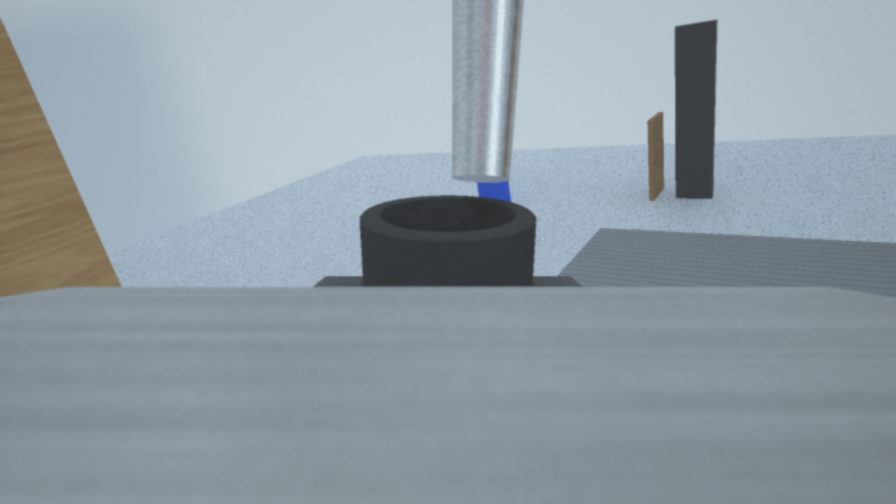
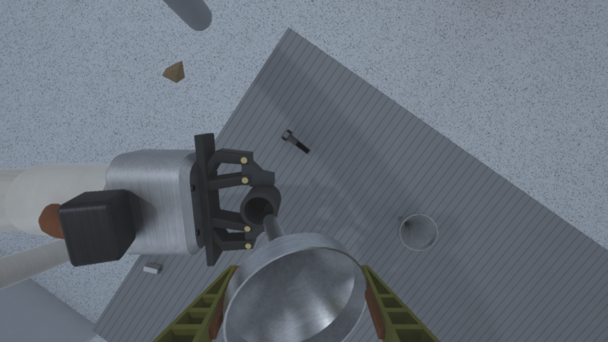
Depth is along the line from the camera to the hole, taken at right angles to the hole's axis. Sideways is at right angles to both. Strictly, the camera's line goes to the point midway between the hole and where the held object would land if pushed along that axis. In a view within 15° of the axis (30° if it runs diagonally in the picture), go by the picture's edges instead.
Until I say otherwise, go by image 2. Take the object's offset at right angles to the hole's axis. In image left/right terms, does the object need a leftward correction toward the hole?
Yes
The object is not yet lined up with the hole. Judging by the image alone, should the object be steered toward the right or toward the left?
Toward the left
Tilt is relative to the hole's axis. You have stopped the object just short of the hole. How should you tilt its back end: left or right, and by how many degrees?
Left, 17°
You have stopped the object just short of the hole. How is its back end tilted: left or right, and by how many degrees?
Right, 17°
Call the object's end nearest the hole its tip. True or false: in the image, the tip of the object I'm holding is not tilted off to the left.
False
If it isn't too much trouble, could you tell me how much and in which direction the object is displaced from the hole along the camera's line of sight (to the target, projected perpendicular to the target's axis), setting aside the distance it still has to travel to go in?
2 mm away from the camera
